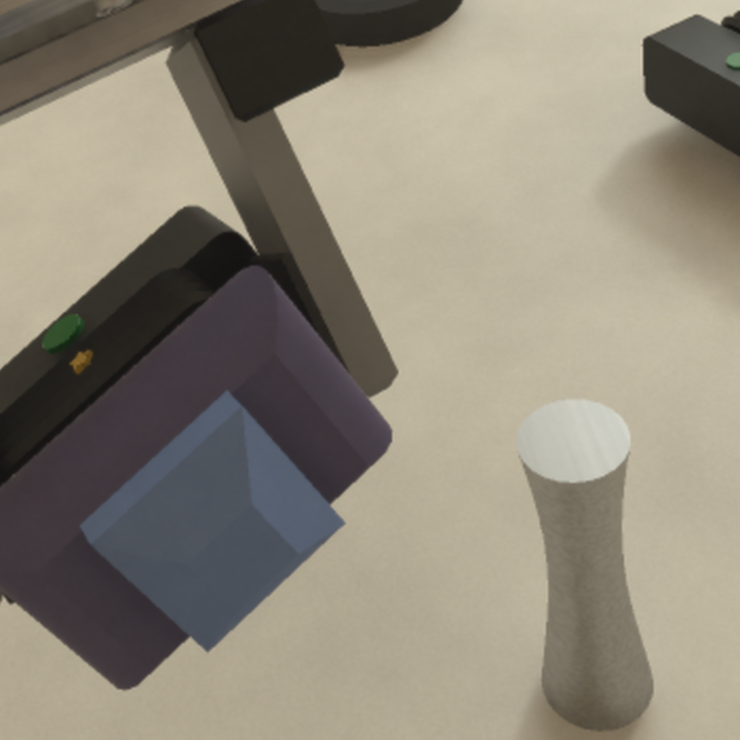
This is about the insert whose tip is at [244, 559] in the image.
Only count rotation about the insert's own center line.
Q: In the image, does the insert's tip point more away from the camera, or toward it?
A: toward
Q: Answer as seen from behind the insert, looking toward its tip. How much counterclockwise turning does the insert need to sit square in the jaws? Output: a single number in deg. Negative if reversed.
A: 16.1
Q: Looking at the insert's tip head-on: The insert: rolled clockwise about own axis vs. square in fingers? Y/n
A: no
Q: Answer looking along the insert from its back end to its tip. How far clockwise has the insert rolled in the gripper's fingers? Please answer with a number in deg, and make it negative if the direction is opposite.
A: 16.1
